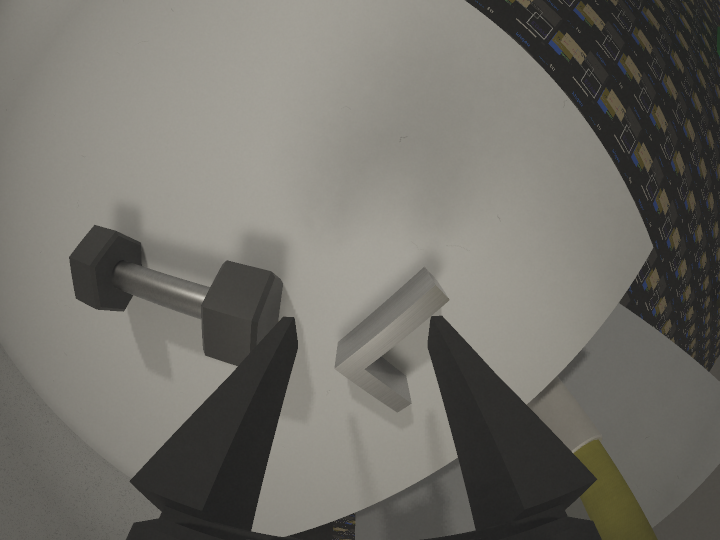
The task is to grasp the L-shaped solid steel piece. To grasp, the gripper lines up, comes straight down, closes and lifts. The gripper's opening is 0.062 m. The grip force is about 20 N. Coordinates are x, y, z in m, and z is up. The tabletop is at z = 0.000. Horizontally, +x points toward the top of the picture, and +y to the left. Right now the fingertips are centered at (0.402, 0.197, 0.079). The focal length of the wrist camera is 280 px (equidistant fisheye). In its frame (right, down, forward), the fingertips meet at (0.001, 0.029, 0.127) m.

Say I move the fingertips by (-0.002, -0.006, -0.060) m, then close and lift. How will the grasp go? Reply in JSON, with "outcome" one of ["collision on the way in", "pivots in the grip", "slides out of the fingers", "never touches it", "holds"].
{"outcome": "collision on the way in"}

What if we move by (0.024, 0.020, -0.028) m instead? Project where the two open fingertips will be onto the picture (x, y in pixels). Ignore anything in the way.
(267, 263) and (383, 262)

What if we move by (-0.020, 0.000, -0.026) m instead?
(309, 336) and (416, 336)

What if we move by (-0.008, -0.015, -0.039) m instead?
(335, 309) and (437, 308)

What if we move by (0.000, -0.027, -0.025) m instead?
(355, 307) and (465, 305)

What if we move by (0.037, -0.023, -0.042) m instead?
(347, 233) and (456, 234)

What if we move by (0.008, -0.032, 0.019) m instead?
(365, 342) and (510, 334)

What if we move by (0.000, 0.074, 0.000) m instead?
(170, 322) and (272, 329)

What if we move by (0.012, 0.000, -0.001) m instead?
(294, 308) and (431, 307)
